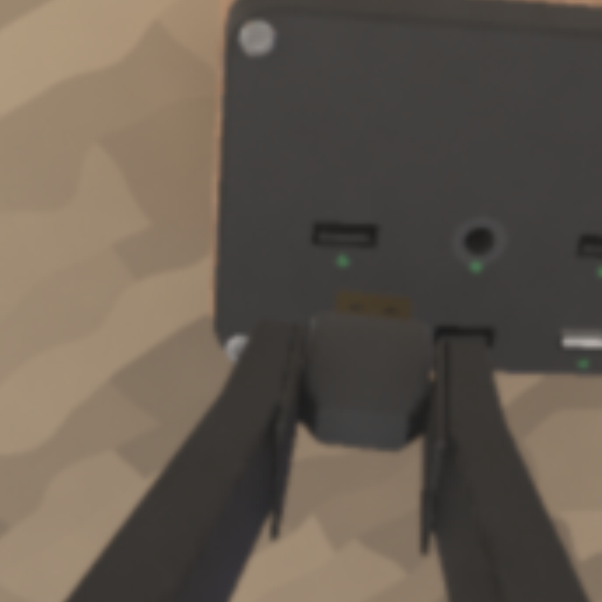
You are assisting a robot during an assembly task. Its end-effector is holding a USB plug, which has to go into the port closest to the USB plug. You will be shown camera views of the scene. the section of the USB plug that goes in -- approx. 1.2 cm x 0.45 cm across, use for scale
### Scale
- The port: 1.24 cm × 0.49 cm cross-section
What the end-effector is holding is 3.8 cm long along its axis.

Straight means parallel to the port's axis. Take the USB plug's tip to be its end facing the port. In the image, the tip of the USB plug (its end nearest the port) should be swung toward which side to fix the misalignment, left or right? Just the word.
left

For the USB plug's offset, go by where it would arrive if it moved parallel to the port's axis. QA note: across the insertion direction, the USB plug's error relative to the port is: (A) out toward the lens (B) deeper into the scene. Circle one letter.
A

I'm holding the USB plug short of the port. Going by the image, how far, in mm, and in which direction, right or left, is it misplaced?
2.1 mm, right

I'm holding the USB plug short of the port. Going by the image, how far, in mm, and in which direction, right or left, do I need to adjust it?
2.1 mm, left

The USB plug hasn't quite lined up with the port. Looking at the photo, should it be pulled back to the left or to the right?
It should be pulled back to the left.

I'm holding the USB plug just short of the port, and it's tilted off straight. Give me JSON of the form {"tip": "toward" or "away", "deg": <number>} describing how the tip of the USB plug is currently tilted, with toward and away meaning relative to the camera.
{"tip": "away", "deg": 5}
